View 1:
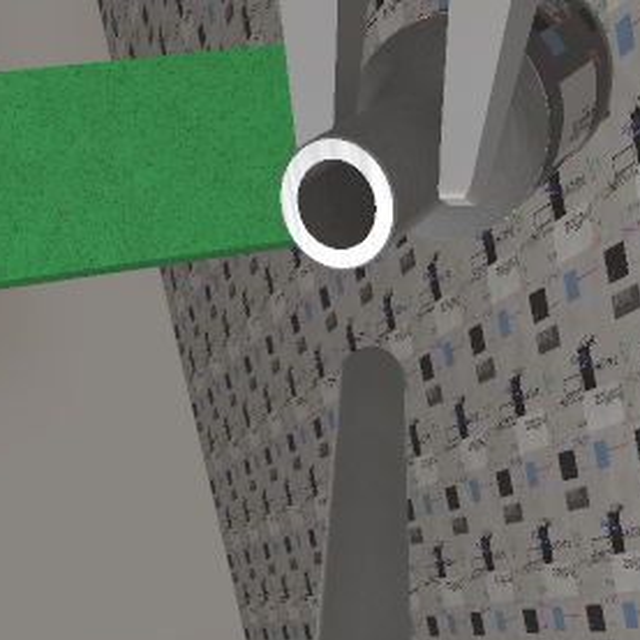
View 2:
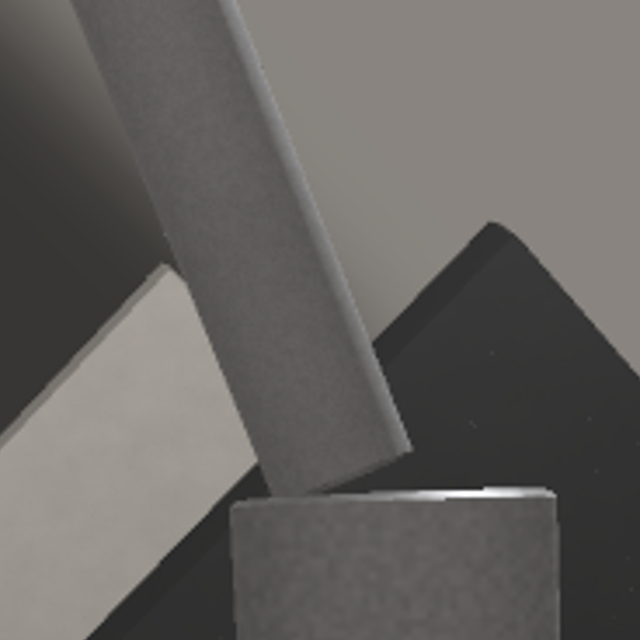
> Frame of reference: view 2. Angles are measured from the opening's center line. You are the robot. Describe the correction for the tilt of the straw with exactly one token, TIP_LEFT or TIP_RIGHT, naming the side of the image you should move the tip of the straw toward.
TIP_LEFT

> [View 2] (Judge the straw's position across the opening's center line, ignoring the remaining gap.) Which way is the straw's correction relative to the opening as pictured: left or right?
Right

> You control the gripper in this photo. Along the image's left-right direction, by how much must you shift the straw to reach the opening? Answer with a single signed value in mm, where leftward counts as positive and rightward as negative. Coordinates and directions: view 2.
-2.9 mm

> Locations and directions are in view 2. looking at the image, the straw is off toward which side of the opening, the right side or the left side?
the left side

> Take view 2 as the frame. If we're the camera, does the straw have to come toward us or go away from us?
toward us
